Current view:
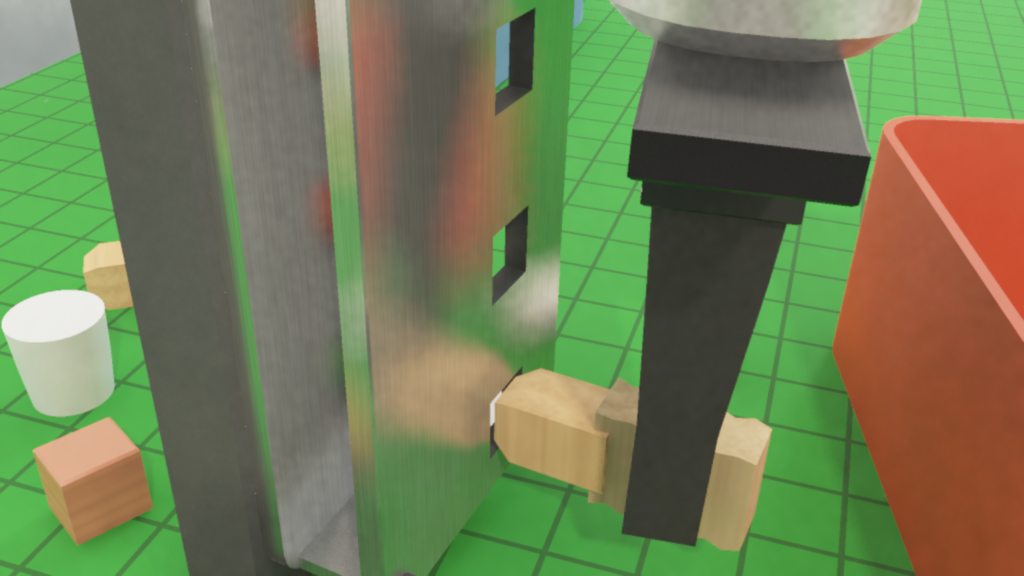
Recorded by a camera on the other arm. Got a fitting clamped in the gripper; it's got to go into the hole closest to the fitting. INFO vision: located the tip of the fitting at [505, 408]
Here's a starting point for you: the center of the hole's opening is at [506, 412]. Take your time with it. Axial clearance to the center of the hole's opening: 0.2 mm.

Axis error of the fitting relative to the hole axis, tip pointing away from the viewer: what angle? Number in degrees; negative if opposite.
0
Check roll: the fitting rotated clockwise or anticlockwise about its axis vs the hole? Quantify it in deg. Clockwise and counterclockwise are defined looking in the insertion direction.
0 degrees
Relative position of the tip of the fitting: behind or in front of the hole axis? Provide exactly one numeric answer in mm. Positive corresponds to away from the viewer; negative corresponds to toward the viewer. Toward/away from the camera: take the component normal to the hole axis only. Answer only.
-2.0
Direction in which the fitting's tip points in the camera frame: [-0.90, -0.25, 0.37]
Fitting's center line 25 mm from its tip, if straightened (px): [615, 444]
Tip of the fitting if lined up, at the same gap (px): [507, 412]
